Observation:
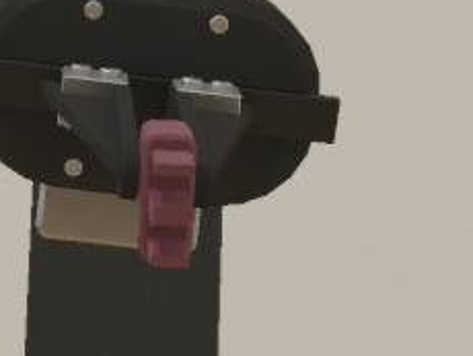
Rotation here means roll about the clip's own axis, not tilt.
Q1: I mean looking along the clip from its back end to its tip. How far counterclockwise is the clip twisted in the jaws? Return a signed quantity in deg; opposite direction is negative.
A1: -4.4
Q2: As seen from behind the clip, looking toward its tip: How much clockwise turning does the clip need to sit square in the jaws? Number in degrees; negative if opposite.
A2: -4.4
